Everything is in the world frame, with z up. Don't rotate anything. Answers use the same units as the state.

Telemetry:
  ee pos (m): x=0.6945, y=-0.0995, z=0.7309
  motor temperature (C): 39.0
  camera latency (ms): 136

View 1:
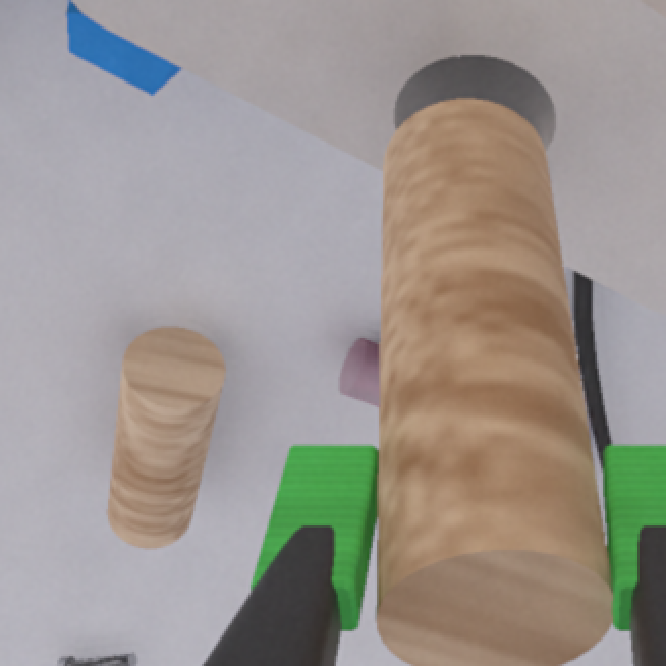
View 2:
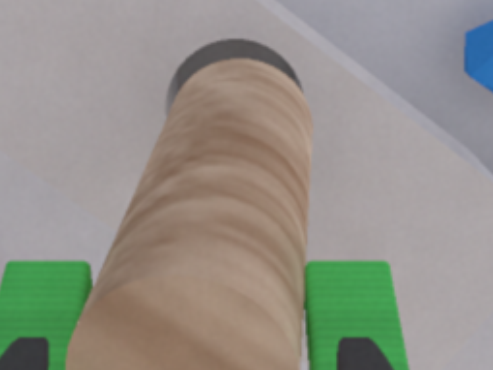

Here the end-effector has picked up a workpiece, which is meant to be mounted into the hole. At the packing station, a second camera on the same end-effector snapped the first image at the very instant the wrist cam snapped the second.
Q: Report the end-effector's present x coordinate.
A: 0.6945
